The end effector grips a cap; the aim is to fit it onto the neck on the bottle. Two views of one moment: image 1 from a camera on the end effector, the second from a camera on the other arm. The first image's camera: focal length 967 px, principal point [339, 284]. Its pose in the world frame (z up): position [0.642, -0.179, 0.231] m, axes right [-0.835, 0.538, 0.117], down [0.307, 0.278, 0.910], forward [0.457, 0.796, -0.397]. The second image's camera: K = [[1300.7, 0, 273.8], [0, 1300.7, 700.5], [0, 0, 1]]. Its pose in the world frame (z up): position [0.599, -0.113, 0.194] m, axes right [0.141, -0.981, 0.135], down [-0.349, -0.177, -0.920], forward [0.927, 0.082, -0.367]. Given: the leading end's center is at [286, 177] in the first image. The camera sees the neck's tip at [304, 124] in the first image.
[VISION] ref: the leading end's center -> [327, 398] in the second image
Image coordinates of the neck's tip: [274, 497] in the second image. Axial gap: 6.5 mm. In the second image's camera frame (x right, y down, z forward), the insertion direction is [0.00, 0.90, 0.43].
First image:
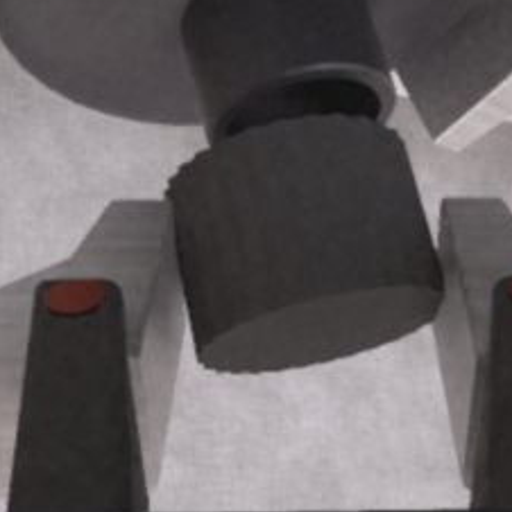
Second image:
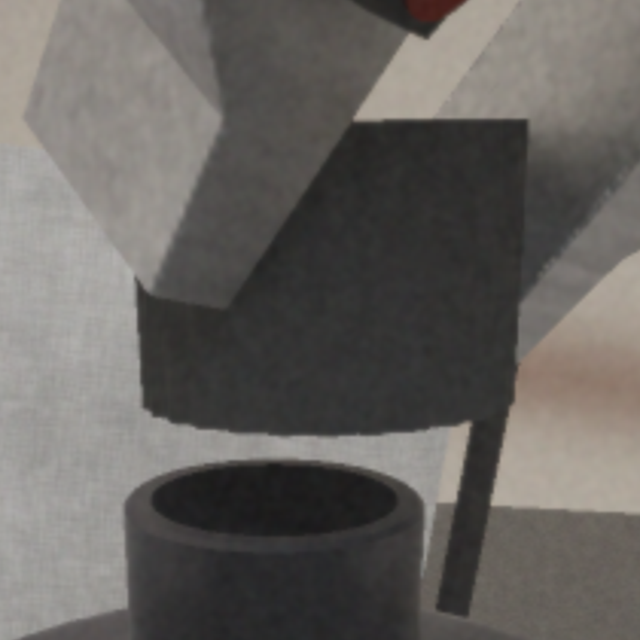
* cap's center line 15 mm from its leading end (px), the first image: [319, 313]
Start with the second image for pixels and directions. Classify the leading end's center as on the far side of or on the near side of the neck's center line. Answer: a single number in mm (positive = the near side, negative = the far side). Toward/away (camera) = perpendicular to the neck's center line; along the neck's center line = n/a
-2
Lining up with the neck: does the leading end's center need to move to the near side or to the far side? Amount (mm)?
near side, 2 mm
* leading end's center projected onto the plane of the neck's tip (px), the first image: [271, 123]
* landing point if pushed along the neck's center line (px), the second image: [325, 491]
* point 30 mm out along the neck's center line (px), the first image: [379, 388]
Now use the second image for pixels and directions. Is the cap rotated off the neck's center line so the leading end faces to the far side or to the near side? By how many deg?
near side, 2°
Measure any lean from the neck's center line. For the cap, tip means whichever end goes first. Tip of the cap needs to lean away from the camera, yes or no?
Yes
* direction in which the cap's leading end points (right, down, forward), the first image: [-0.24, -0.93, 0.30]
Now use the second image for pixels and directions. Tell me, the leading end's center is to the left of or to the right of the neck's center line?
right
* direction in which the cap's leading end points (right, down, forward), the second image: [0.02, 0.92, 0.39]
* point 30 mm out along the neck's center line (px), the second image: [274, 8]
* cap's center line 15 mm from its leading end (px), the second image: [326, 160]
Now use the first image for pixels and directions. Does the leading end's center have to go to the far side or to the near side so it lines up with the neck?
far side
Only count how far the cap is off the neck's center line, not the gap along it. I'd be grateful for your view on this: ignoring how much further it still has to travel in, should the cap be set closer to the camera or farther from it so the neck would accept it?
farther
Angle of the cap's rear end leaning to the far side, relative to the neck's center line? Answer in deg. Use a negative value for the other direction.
+2
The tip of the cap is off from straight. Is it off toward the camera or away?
toward
